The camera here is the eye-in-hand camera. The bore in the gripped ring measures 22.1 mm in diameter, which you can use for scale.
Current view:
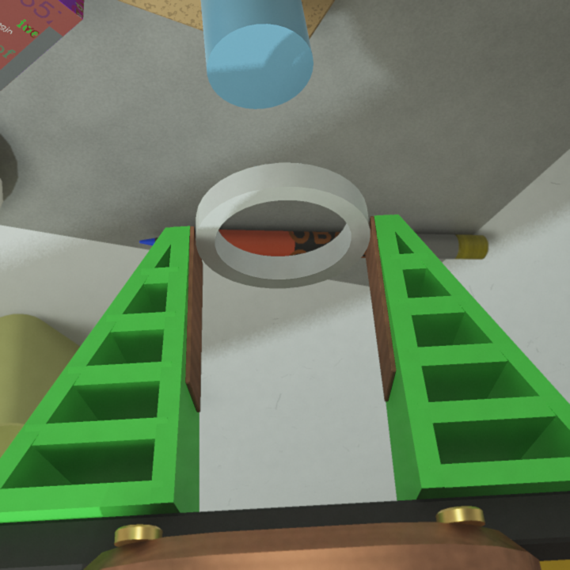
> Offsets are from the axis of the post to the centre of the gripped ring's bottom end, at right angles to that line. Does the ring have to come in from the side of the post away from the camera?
Yes
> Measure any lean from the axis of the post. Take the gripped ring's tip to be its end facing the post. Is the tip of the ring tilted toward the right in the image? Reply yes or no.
yes
